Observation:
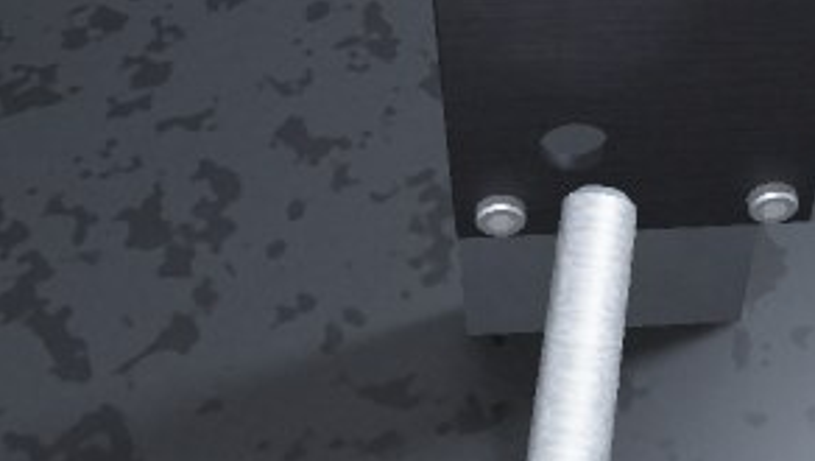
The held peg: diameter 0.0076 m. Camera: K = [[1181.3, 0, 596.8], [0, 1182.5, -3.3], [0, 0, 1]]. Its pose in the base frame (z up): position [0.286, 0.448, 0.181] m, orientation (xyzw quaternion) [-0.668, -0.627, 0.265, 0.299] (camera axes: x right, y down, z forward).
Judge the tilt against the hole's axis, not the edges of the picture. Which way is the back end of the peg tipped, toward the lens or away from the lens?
Away from the lens
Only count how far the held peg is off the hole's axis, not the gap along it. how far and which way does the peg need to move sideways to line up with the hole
2.4 mm left
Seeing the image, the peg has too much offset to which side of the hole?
The right
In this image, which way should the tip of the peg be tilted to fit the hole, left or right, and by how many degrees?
Left, 11.8 degrees
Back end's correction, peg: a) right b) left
a
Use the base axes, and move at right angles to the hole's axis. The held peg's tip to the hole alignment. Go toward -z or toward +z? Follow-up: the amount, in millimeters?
4.8 mm -z
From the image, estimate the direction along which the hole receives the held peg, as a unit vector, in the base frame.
[-1.00, 0.00, 0.00]
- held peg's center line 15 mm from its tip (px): (582, 344)
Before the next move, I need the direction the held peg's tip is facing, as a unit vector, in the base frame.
[-0.93, 0.18, 0.32]
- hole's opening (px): (574, 147)
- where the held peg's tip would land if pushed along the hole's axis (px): (594, 118)
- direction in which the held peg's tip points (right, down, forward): [0.12, -0.87, 0.47]
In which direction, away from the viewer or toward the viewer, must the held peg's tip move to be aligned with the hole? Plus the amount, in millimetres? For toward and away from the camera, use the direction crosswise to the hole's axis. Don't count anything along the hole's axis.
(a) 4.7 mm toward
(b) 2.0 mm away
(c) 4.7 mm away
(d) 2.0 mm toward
c
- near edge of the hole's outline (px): (572, 124)
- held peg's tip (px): (601, 194)
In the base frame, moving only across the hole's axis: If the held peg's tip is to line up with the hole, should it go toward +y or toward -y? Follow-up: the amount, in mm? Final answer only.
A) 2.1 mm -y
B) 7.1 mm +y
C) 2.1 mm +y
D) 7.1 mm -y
A
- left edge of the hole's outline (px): (538, 151)
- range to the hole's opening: 13.2 cm
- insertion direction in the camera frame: [-0.07, -0.68, 0.73]
